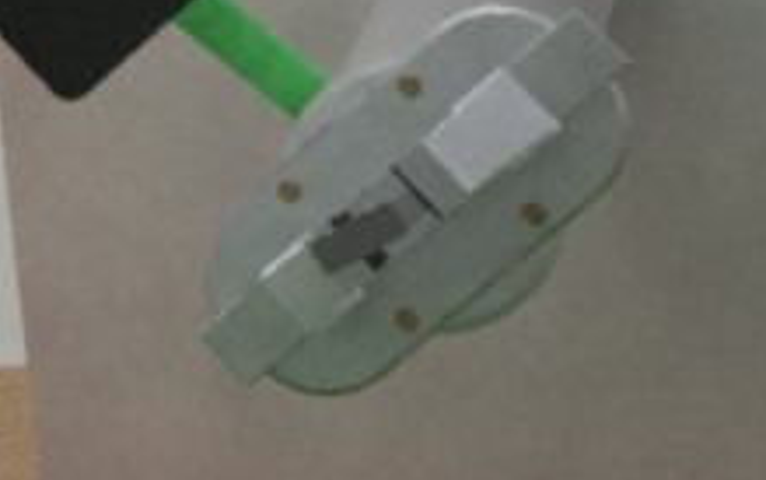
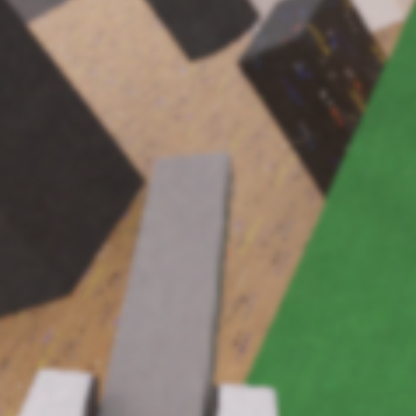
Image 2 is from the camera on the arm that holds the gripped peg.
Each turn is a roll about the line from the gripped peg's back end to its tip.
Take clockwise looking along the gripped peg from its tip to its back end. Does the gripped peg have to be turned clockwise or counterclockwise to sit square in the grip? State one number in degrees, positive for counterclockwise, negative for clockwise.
11

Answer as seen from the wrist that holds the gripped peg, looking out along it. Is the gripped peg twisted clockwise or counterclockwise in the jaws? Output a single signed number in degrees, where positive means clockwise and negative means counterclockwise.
-11

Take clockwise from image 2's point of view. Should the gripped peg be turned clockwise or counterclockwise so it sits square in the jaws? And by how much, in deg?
11 degrees clockwise

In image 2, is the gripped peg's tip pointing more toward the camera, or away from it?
away
